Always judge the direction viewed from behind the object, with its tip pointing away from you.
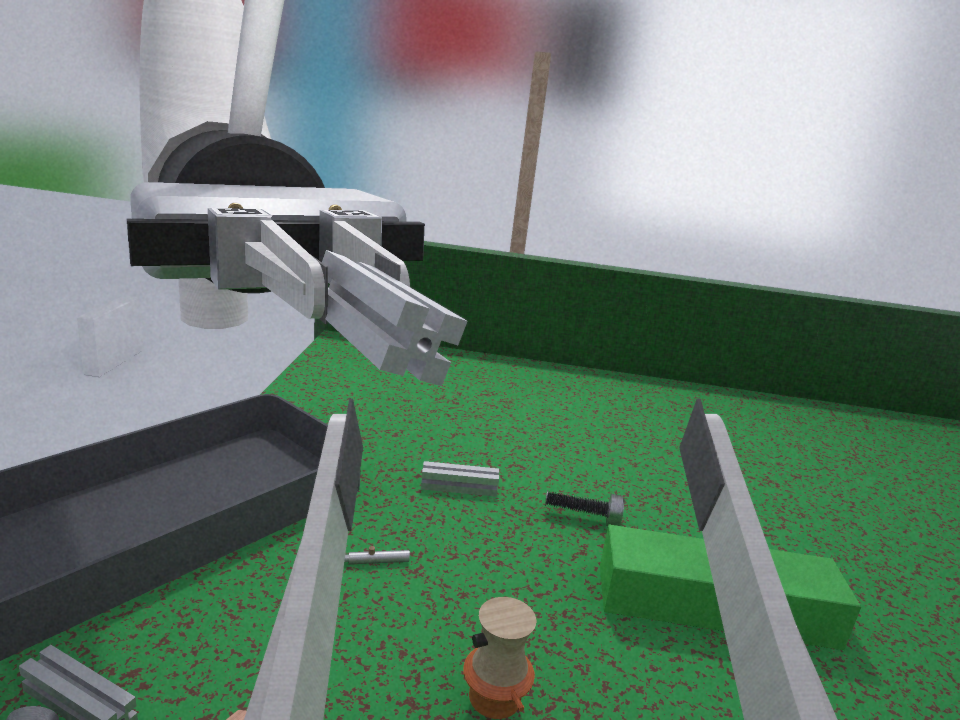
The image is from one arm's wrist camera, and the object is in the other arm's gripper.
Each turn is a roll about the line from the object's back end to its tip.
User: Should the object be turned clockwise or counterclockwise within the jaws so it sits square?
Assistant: Clockwise
